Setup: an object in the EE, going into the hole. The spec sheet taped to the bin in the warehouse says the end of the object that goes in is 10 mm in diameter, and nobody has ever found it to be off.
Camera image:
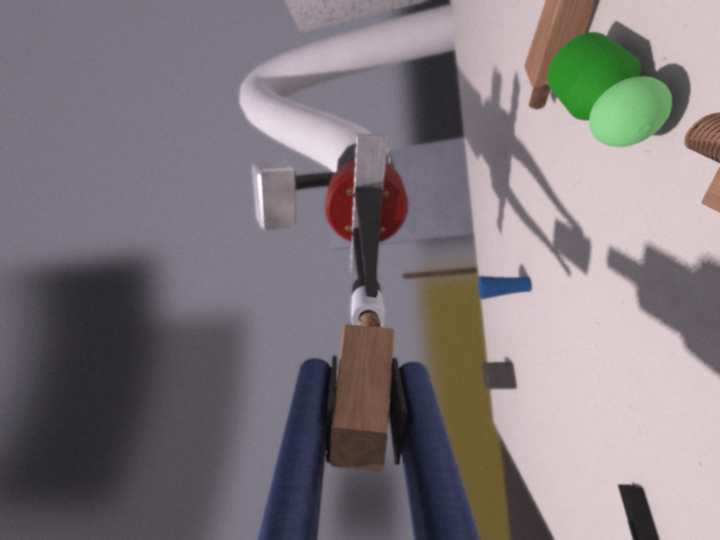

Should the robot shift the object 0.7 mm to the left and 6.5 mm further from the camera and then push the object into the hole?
Not yet. Swing the object's rear end 5° to the right, pivoting on its leading end. Then make that move, and push it straight in.
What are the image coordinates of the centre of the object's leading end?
(369, 321)
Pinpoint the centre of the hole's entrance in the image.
(368, 318)
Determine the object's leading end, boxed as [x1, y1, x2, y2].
[359, 312, 380, 330]
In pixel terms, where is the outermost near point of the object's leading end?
(369, 312)
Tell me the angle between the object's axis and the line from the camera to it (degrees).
31°
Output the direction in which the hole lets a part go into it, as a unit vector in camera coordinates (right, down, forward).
[-0.01, -0.38, 0.93]
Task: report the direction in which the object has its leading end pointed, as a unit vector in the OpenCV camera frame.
[0.08, -0.37, 0.93]
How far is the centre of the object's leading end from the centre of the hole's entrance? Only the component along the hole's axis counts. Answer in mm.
13.4 mm
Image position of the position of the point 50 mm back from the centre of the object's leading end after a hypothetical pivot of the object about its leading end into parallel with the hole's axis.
(376, 404)
